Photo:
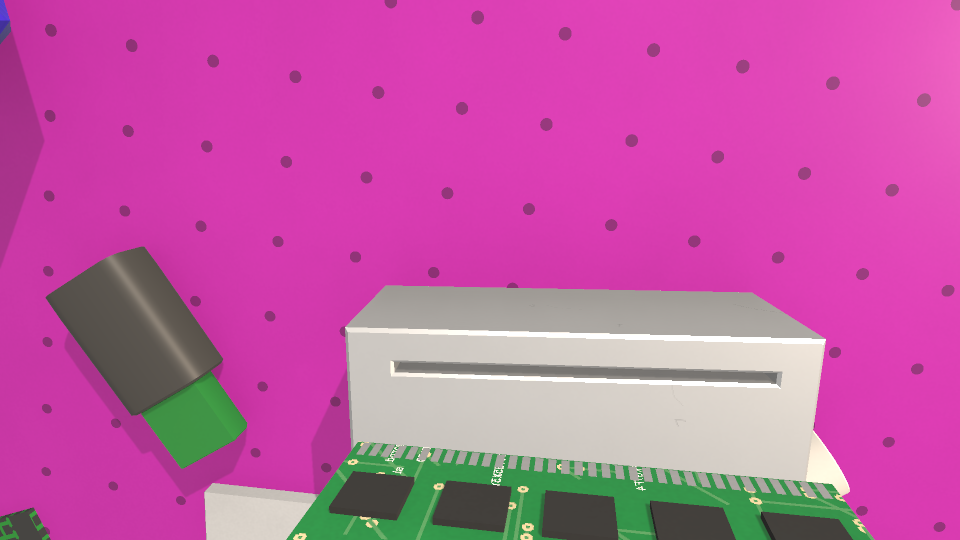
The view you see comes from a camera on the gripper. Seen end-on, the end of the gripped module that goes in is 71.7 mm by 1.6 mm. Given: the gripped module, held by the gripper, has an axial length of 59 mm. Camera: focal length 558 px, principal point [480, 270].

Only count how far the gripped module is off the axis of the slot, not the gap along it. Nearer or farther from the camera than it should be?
farther

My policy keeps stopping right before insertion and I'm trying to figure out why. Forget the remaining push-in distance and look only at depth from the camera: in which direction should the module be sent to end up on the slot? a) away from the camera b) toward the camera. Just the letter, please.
b

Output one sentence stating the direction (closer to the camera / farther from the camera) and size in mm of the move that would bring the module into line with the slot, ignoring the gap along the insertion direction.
Move it 5.4 mm closer to the camera.

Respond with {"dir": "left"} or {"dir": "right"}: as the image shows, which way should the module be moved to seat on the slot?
{"dir": "right"}

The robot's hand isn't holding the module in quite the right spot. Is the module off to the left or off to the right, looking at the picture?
It's off to the left.

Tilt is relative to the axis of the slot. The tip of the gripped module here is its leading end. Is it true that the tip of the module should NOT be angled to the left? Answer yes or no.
no

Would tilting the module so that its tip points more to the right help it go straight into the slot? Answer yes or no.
no

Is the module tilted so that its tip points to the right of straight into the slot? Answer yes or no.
yes
